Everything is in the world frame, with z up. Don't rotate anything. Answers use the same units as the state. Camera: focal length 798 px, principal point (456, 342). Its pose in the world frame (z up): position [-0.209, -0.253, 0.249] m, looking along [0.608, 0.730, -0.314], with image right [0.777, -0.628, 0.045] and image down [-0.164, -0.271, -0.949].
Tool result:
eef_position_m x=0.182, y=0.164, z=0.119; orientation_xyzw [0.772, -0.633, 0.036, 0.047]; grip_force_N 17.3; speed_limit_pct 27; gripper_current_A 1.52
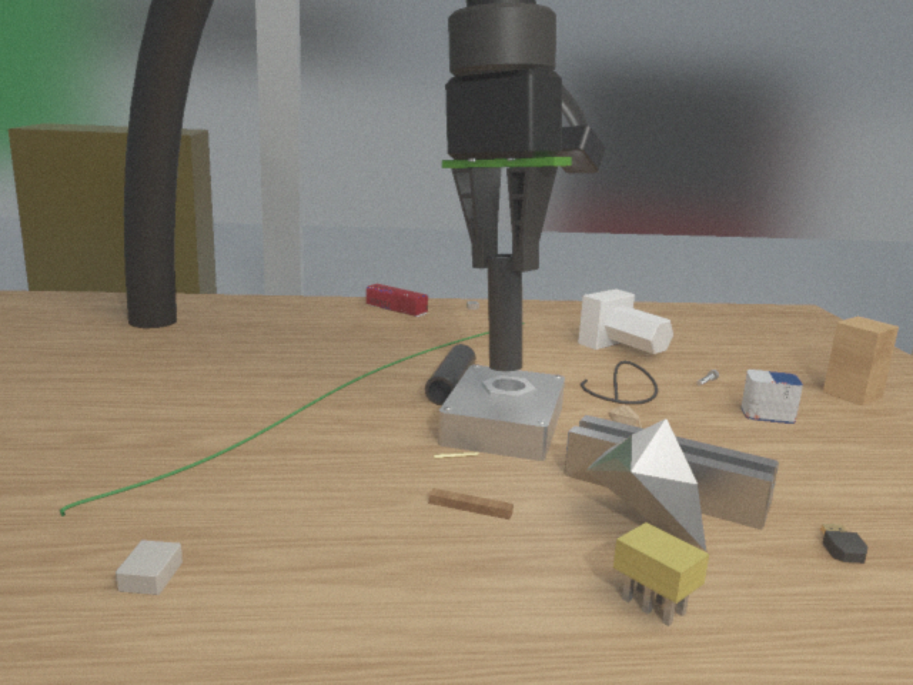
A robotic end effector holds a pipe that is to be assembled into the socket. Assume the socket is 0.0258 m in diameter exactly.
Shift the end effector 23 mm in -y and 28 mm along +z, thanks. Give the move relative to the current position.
x=0.000, y=-0.023, z=0.028
